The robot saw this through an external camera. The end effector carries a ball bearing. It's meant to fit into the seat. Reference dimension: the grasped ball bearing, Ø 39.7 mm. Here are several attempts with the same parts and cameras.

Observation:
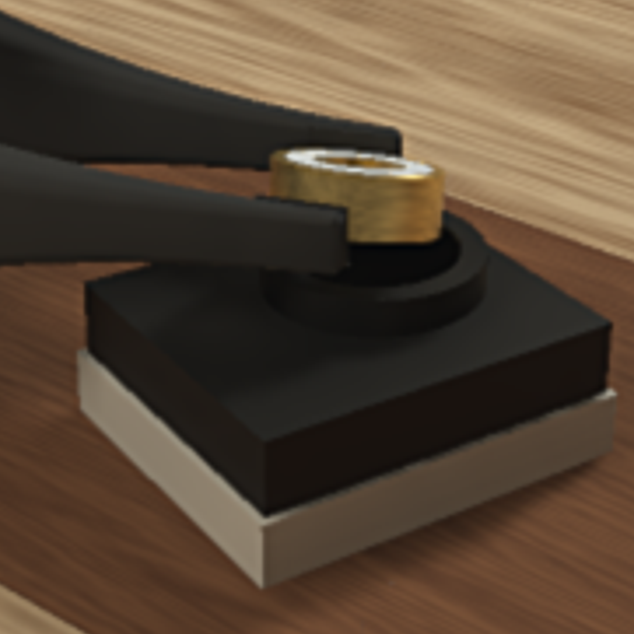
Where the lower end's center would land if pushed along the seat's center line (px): (353, 249)
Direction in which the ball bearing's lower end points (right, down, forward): [-0.11, 0.98, 0.14]

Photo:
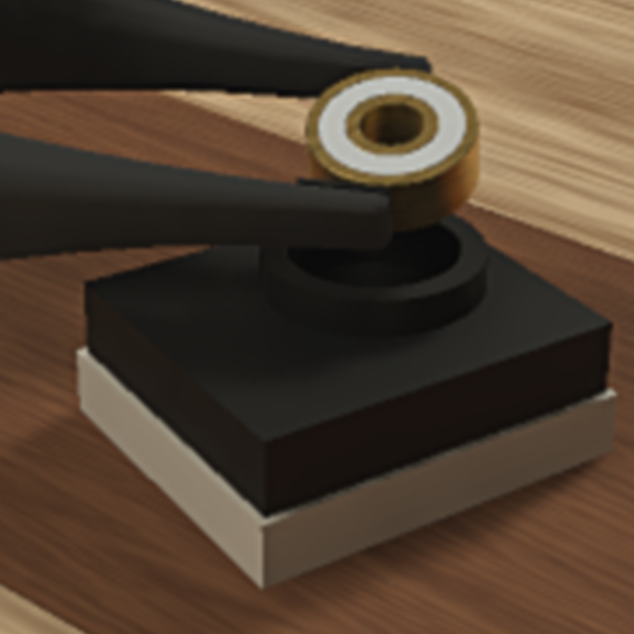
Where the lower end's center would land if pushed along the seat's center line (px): (393, 227)
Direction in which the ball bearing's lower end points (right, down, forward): [0.00, 0.72, 0.70]

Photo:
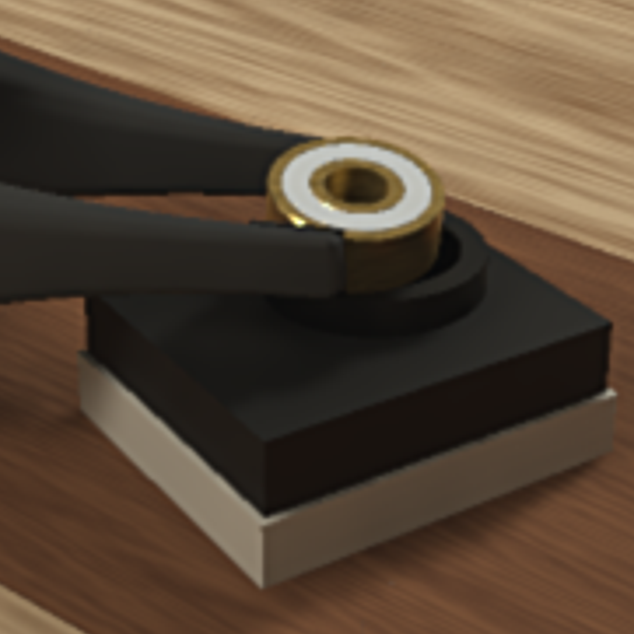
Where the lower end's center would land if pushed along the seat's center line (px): (351, 255)
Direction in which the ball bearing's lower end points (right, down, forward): [-0.14, 0.81, 0.57]

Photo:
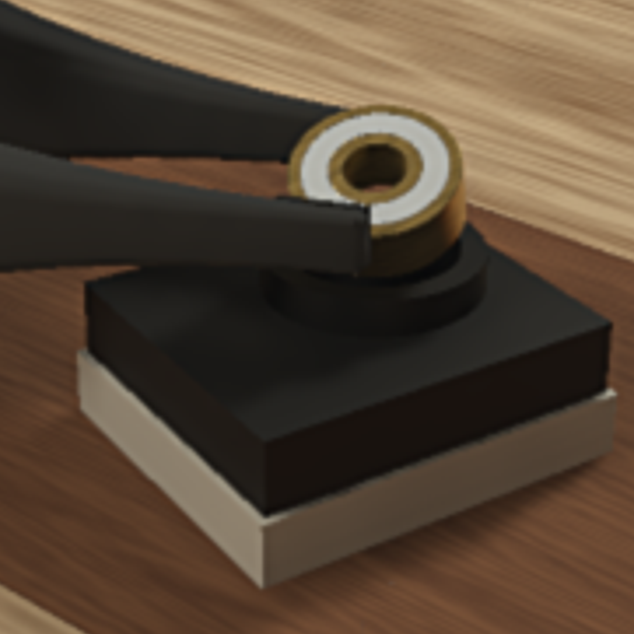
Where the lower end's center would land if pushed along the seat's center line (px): (380, 242)
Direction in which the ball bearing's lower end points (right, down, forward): [0.04, 0.65, 0.76]

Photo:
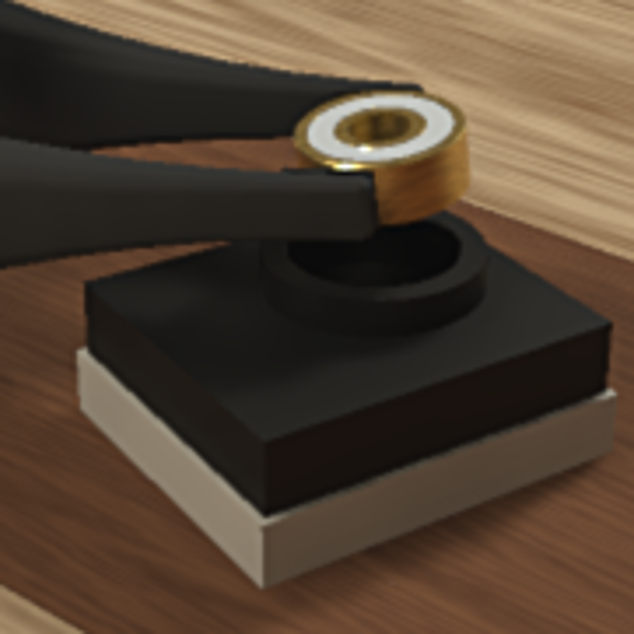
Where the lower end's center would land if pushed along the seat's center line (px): (385, 231)
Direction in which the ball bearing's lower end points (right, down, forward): [0.06, 0.87, 0.48]

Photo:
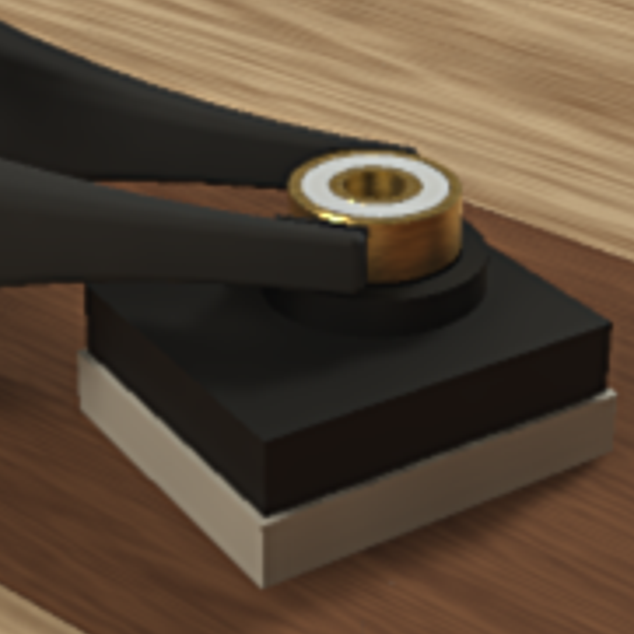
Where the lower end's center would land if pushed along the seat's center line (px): (374, 246)
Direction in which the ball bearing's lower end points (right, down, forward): [-0.05, 0.90, 0.43]
